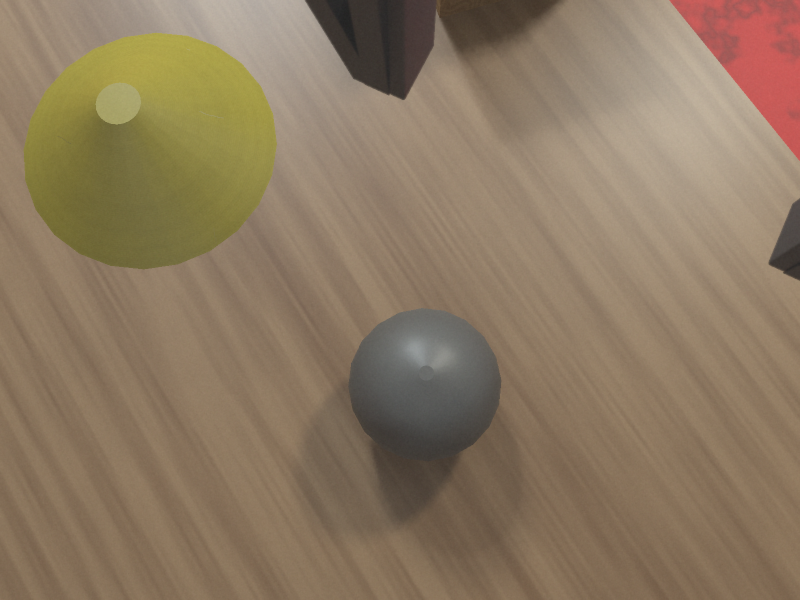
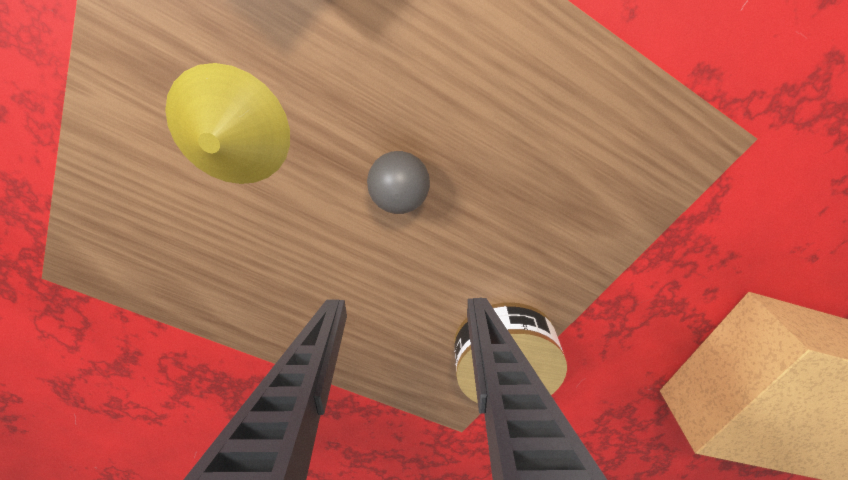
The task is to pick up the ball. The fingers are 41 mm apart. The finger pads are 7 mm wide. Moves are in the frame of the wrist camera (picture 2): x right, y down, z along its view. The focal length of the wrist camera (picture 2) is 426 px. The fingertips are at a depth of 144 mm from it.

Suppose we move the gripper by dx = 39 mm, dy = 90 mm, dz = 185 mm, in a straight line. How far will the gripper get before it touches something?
All the way

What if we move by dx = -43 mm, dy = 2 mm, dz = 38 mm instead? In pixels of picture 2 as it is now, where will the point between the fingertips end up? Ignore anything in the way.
(308, 297)

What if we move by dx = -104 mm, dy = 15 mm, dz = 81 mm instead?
(215, 310)

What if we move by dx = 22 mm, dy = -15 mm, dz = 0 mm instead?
(470, 261)

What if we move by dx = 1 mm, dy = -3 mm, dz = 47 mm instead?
(412, 284)
